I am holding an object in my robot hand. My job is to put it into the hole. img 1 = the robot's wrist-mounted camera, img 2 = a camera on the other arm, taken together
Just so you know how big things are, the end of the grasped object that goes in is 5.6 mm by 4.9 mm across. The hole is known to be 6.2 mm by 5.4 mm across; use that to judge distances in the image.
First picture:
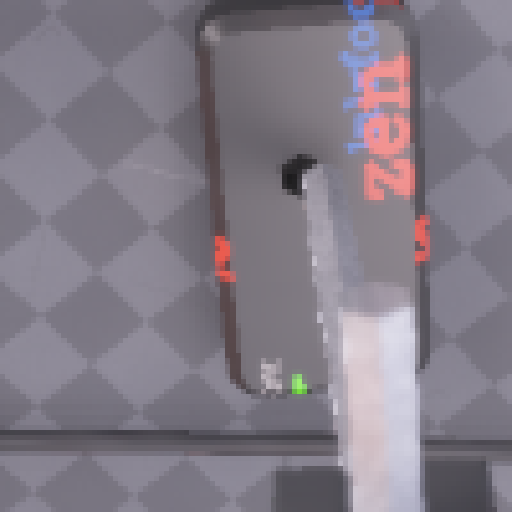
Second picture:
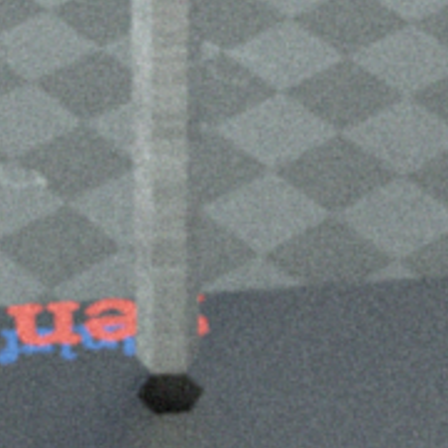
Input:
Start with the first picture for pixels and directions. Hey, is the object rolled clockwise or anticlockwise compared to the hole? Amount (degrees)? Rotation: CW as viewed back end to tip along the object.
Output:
0 degrees

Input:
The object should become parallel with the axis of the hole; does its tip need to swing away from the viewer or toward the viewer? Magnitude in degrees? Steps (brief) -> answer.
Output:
Tip at (322,181)
50 mm back along its center line: (359,404)
If it were straight, that would be at (369,389)
The difference has a component of 13.1 px away from the viewer
At about 9.11 px/mm, that's 13.1 / 9.11 = 1.4 mm
Its back end leans asin(1.4 / 50) = 2° that way, so its tip points toward the viewer
=> Away, 2 degrees

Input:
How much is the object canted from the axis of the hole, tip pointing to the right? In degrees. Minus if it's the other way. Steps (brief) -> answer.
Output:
Tip at (322,181)
50 mm back along its center line: (359,404)
If it were straight, that would be at (369,389)
The difference has a component of 12.3 px to the left
At about 10.62 px/mm, that's 12.3 / 10.62 = 1.2 mm
Its back end leans asin(1.2 / 50) = 1° that way, so its tip points to the right
=> 1
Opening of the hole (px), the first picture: (302,176)
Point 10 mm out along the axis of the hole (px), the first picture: (309,209)
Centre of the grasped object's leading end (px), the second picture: (167,357)
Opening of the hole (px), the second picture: (170,393)
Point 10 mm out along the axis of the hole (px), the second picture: (166,310)
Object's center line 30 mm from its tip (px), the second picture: (167,91)
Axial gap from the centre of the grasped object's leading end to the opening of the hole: 2.4 mm
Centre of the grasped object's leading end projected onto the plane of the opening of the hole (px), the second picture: (168,376)
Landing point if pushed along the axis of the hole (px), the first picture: (321,174)
